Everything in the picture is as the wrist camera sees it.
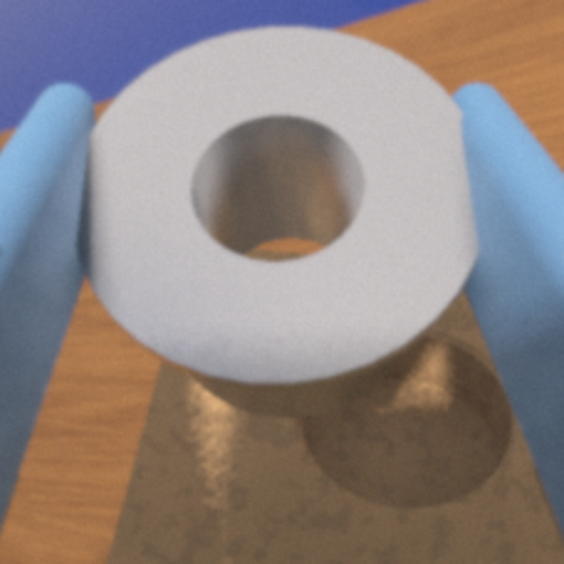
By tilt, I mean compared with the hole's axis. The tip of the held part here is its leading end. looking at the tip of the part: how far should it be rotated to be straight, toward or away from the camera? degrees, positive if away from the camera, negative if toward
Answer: -15°
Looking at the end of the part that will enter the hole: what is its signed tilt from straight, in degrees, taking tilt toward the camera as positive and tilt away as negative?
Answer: -15°
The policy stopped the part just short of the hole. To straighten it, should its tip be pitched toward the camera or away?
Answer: Its tip should be pitched toward the camera.
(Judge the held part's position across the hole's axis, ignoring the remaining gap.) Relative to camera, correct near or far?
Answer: Far
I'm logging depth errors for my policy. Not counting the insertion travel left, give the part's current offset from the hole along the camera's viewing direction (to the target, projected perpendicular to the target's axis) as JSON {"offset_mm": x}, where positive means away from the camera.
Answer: {"offset_mm": -3}
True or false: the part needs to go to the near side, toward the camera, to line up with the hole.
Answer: False
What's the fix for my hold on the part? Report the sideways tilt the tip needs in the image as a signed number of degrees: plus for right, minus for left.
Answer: -2°
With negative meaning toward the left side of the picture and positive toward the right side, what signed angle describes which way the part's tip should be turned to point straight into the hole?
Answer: -2°
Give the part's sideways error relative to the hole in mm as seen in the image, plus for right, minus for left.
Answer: -17 mm
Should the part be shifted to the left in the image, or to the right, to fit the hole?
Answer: It should be shifted to the right.
